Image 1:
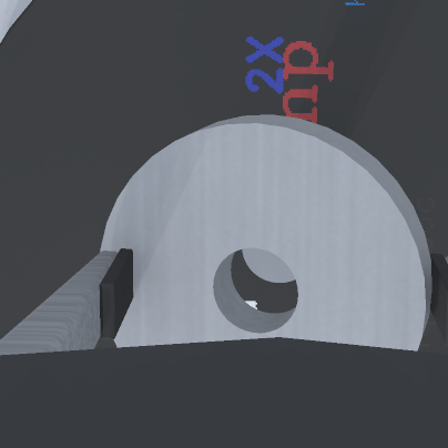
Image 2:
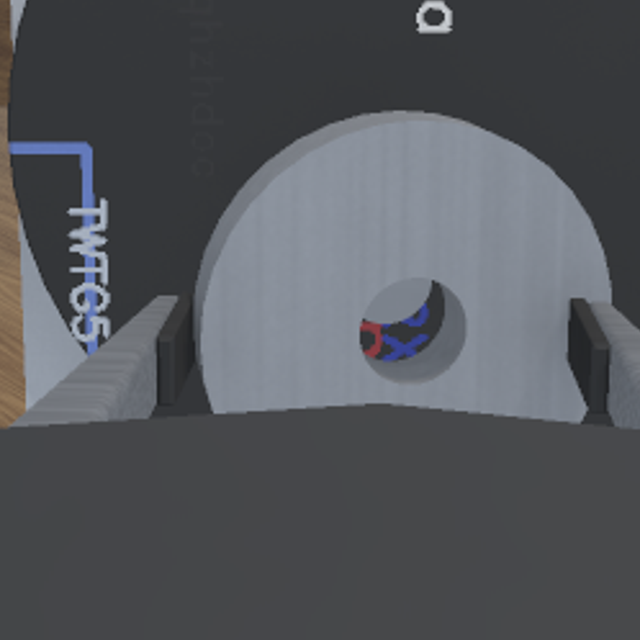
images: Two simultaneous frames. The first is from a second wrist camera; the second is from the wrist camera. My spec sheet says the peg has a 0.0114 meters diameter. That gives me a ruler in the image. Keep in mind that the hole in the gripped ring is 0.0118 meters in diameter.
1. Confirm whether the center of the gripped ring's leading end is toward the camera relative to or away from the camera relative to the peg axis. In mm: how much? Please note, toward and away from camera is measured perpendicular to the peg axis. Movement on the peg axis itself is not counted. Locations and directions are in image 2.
0 mm
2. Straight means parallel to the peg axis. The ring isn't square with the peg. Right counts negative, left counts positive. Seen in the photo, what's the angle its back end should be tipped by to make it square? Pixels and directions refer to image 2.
9.7°
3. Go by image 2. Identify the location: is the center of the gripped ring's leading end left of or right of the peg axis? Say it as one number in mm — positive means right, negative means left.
0
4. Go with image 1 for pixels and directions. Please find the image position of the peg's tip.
[278, 247]
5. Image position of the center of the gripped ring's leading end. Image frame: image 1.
[270, 273]
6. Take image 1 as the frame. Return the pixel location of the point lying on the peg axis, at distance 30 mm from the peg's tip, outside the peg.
[259, 313]
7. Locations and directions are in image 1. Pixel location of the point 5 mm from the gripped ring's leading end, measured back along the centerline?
[261, 283]
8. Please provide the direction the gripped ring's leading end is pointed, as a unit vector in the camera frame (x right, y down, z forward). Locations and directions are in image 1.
[0.27, -0.18, 0.95]
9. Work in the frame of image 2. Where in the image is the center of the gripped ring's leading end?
[394, 310]
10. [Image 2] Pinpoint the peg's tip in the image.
[385, 279]
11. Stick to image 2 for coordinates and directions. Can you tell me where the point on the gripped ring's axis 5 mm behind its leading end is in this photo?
[406, 323]
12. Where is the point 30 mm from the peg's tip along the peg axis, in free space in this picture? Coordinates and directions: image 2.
[408, 358]
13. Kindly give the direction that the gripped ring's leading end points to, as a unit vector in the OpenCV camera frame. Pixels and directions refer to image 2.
[-0.22, -0.17, 0.96]
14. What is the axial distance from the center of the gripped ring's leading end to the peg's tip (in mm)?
13 mm
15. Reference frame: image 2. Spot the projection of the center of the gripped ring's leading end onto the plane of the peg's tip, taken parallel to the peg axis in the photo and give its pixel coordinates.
[385, 279]
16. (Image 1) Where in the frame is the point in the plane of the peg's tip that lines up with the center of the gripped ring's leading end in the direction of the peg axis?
[278, 247]
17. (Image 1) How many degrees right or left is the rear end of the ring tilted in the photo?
9.6° left.
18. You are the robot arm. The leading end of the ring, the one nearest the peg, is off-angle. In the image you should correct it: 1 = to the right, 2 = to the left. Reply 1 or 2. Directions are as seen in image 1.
2
